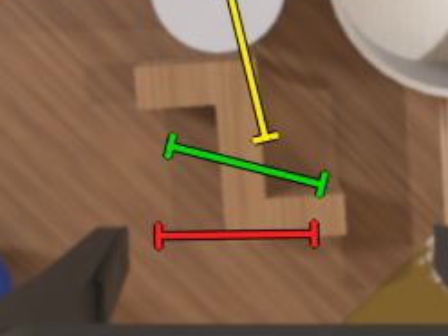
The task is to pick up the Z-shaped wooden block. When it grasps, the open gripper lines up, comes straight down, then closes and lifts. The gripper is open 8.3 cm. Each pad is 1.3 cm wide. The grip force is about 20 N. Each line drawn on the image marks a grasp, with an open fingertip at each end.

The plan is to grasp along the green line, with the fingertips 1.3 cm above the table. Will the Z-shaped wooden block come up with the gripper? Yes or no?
No
